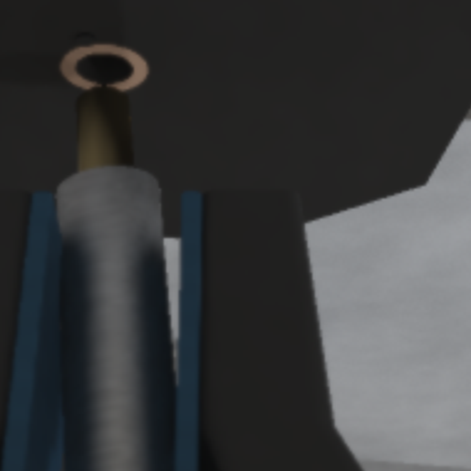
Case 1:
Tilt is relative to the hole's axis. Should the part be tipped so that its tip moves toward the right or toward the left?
Its tip should move toward the right.
